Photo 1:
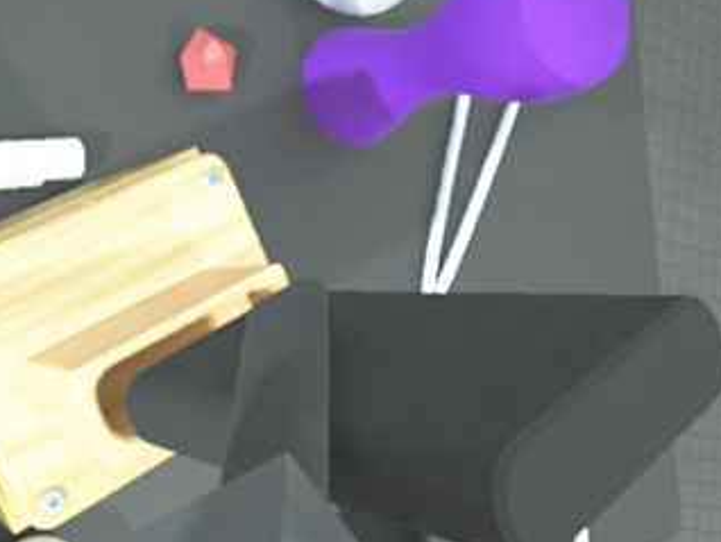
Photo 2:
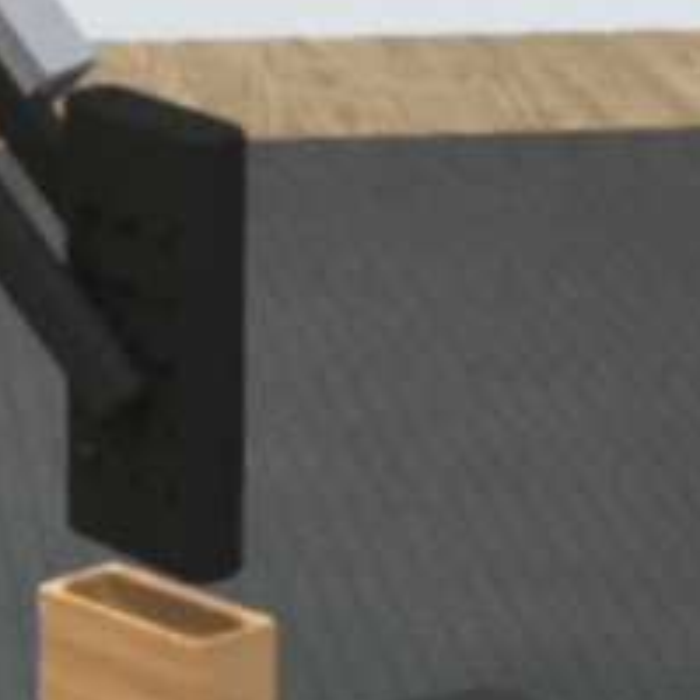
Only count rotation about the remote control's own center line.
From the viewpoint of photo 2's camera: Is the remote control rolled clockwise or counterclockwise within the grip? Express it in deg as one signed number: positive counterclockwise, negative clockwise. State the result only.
-15.2
